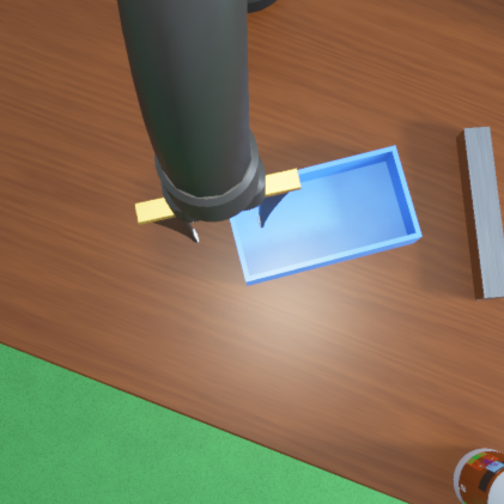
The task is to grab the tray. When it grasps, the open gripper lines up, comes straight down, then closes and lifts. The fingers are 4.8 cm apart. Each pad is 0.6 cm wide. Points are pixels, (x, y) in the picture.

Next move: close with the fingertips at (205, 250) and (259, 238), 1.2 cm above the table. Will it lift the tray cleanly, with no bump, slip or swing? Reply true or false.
true
